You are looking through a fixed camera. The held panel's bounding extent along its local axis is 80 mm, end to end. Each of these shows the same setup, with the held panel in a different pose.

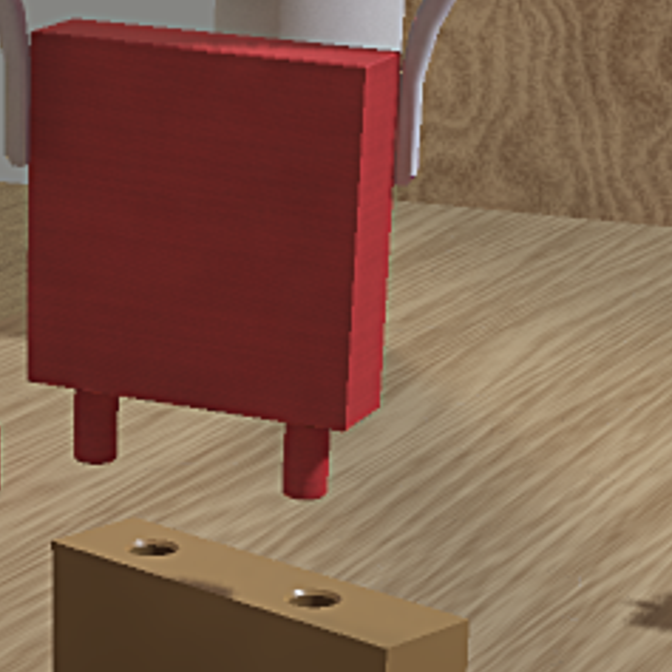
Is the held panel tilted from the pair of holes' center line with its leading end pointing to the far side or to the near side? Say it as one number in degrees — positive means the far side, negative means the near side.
2

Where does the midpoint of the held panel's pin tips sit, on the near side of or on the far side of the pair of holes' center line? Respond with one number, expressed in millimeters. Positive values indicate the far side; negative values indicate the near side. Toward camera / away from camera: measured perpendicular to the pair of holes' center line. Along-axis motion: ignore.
-7.1

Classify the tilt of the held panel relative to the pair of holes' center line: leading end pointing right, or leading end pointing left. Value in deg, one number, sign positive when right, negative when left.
-1

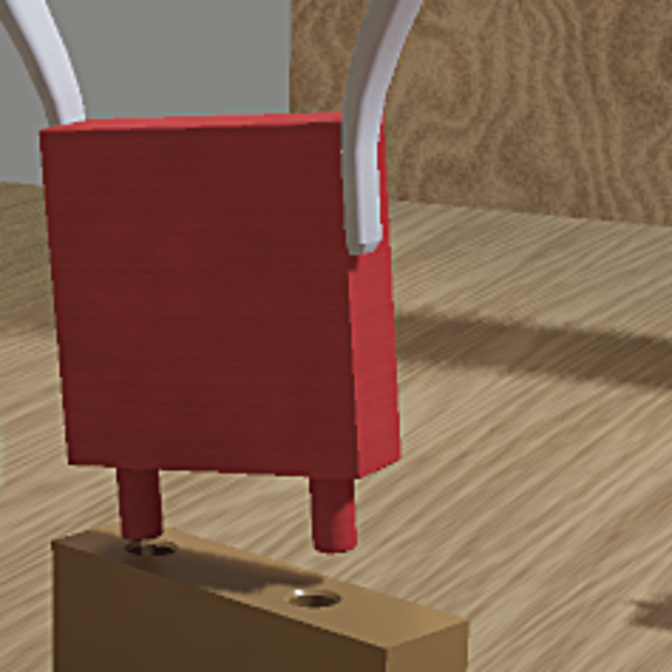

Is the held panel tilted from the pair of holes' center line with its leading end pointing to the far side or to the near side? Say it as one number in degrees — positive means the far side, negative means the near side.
-4

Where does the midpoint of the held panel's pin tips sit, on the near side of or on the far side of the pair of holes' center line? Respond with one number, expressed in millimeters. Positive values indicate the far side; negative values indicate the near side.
5.0

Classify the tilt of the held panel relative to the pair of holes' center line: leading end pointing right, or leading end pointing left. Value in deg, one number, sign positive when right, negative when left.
5

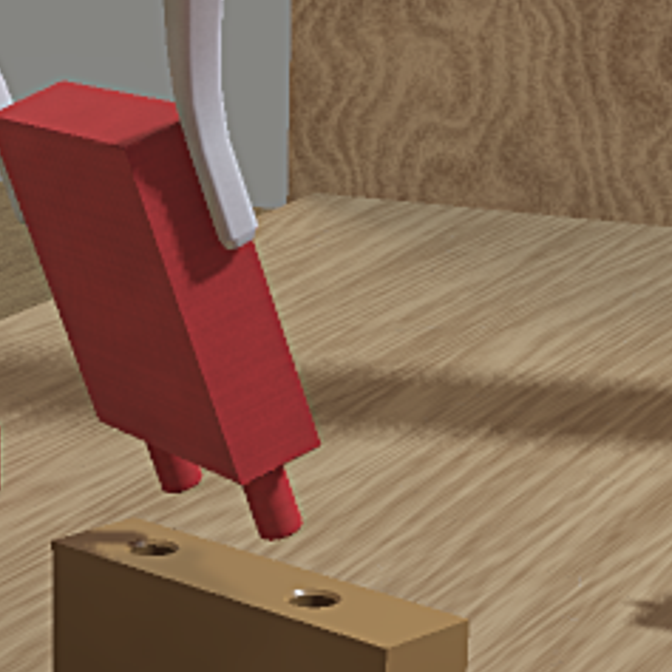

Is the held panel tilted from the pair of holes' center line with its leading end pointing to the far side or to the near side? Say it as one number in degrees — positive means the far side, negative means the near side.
5

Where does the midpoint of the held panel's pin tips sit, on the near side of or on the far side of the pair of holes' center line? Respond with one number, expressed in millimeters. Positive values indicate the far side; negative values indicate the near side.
-0.1

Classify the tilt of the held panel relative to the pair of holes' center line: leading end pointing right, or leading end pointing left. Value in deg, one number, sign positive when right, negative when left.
19

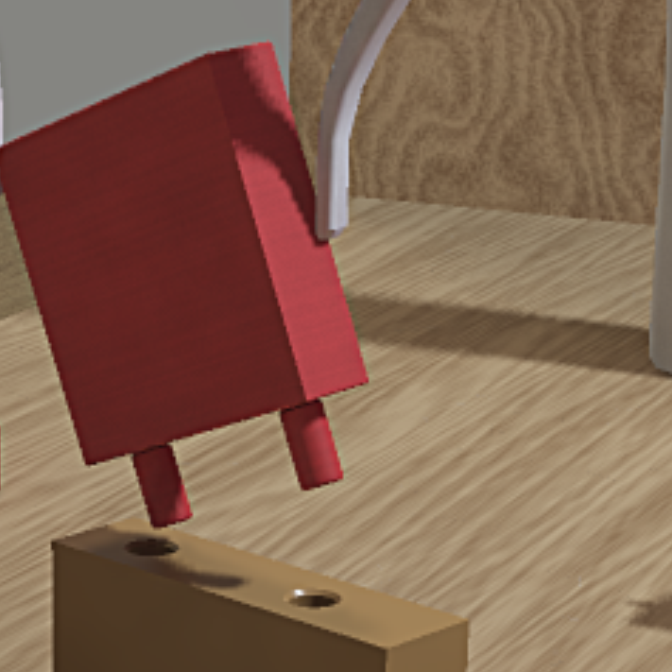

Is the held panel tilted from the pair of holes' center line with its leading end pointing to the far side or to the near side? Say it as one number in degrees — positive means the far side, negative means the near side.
-15

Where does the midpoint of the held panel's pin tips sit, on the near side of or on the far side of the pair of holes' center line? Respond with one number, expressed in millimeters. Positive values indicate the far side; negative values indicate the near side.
3.9

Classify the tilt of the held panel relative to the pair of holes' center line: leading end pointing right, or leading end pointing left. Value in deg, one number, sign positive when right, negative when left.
17

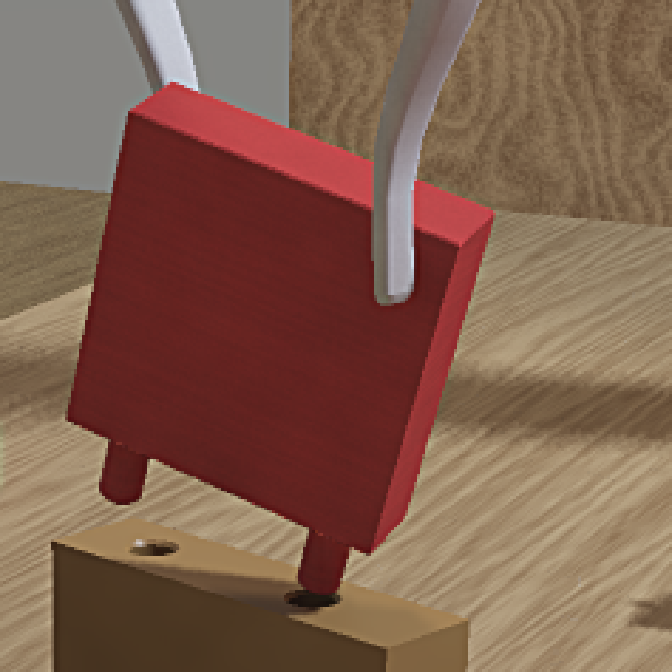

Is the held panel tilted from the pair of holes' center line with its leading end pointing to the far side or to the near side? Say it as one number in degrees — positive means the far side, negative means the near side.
16

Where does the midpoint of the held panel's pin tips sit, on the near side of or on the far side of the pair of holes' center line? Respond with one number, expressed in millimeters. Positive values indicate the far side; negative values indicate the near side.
-2.3

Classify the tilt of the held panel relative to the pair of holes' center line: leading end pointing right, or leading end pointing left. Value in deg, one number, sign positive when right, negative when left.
-11

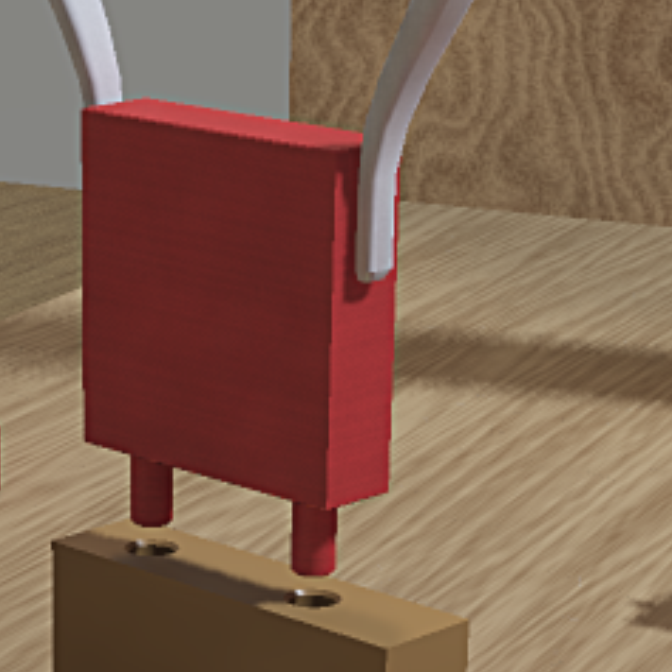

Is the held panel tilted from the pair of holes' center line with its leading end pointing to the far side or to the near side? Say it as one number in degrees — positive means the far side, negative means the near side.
0

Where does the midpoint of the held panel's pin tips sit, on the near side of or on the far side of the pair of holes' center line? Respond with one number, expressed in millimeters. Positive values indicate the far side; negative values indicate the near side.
0.0

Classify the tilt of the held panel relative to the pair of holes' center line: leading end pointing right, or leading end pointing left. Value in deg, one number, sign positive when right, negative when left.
0

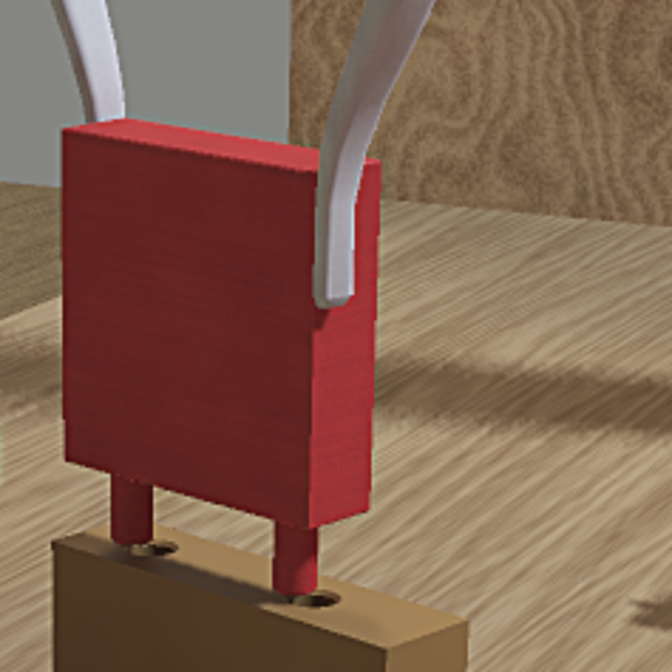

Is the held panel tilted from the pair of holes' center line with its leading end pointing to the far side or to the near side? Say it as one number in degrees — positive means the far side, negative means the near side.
0

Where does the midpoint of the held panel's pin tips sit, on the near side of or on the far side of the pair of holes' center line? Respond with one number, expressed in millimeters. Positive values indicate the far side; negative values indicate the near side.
-0.6

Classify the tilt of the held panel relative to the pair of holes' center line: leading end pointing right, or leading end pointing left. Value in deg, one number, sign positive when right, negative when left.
0

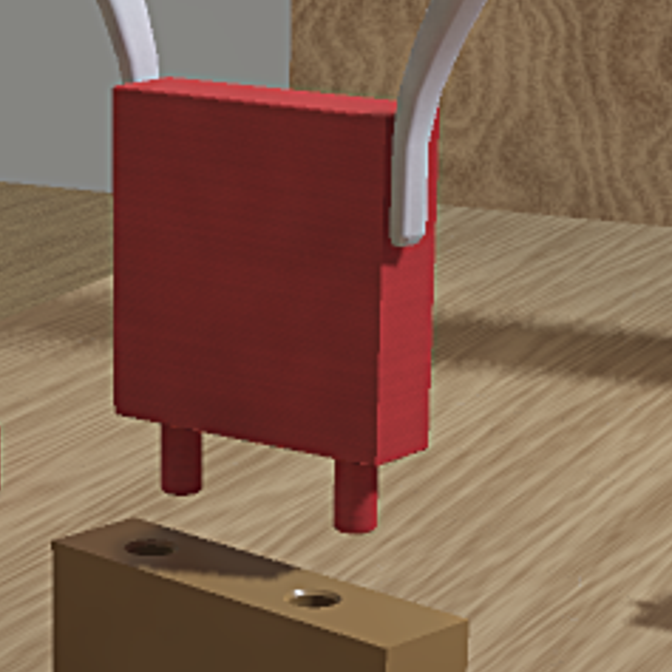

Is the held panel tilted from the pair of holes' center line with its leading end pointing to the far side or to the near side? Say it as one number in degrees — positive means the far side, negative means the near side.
-1

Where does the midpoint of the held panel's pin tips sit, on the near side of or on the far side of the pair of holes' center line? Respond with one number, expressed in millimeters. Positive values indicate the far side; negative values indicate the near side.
17.9

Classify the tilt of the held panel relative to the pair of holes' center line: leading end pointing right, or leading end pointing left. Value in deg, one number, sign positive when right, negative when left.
0
